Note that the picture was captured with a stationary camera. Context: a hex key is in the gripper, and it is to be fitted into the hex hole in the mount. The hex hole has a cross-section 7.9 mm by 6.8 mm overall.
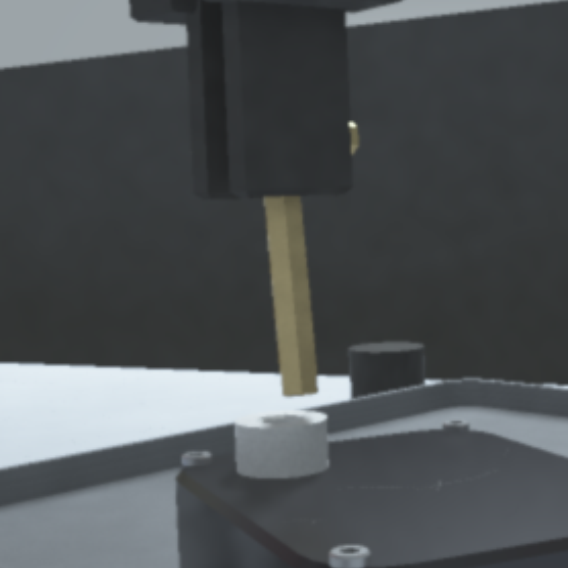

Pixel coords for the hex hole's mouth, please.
(280, 418)
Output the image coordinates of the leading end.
(300, 395)
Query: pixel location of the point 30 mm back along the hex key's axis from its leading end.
(284, 224)
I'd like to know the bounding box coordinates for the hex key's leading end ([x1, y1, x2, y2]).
[285, 394, 316, 397]
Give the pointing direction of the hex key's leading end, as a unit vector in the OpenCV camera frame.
[0.10, 0.99, -0.11]
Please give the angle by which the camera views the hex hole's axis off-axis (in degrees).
80 deg
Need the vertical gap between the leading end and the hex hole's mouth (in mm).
3.6 mm
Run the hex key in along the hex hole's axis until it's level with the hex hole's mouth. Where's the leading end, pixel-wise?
(301, 416)
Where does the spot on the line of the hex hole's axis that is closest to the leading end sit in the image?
(279, 398)
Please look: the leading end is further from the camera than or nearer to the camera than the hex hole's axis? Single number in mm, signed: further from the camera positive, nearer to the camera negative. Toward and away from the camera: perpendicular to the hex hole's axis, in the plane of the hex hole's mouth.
1.5
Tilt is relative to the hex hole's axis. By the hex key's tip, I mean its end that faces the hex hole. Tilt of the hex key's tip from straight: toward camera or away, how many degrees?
Toward, 7°
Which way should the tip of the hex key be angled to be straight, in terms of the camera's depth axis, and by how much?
Away from the camera, 7°
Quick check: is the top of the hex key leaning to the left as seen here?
Yes.
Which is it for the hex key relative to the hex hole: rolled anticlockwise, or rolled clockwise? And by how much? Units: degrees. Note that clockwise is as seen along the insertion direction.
anticlockwise, 14 deg
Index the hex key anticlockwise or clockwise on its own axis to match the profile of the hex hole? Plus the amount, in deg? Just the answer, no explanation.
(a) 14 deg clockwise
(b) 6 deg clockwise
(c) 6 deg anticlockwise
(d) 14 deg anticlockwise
a
